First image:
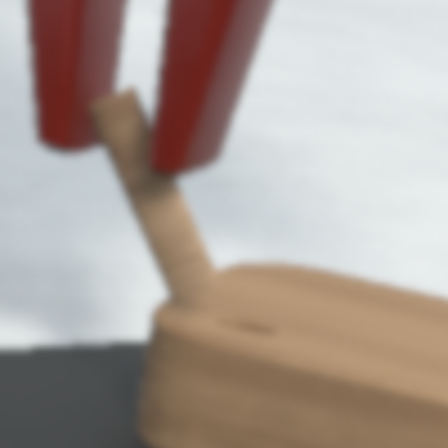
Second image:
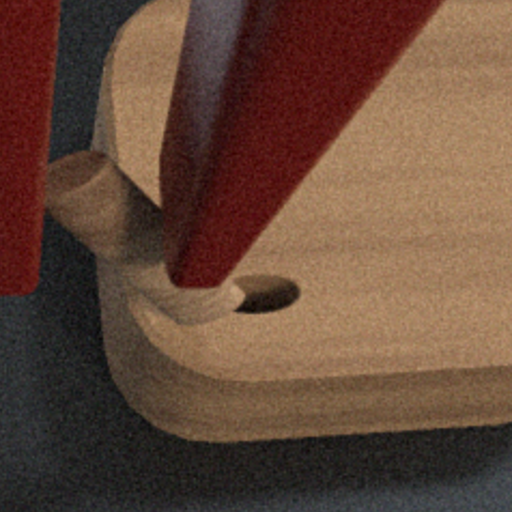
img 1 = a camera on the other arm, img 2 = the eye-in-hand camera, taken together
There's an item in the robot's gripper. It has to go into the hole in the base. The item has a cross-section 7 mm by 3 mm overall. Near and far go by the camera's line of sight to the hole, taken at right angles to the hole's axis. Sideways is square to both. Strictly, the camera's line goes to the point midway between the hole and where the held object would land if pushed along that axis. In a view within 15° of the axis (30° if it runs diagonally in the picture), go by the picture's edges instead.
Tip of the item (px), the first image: (197, 295)
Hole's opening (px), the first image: (244, 325)
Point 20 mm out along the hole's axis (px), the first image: (268, 163)
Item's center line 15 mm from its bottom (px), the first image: (146, 179)
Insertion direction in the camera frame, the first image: [-0.14, 0.98, 0.16]
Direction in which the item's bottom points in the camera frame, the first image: [0.41, 0.91, -0.06]
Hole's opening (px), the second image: (256, 293)
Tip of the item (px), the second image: (208, 307)
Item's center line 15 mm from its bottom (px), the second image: (132, 236)
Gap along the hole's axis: 3.1 mm
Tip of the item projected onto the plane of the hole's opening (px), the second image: (201, 323)
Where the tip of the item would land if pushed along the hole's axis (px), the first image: (194, 320)
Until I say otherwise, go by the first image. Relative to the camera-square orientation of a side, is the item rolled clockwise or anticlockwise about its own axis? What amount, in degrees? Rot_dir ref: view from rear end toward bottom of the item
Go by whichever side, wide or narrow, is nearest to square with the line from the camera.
Hard to tell from this view: probably between 52° clockwise and 17° clockwise. A closer look or another angle would help.
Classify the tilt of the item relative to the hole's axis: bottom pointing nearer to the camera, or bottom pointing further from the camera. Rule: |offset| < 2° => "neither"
Nearer
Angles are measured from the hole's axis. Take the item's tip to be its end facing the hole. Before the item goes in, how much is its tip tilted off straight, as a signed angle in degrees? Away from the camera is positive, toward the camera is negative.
-14°
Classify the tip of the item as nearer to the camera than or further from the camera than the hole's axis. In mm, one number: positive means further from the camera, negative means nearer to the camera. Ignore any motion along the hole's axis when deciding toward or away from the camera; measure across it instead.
-0.8
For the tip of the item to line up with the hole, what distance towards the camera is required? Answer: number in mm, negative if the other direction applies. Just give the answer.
-0.8
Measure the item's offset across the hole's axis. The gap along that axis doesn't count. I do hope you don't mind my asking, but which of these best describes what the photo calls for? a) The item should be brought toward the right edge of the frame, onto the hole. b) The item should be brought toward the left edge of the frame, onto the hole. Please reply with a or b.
a
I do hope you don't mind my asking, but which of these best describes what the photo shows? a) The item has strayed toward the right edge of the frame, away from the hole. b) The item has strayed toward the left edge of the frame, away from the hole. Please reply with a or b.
b
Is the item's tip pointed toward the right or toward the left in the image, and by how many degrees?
Toward the right, 32°
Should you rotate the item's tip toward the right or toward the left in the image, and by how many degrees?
Toward the left, 32°
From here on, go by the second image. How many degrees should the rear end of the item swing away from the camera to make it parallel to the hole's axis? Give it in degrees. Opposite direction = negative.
17
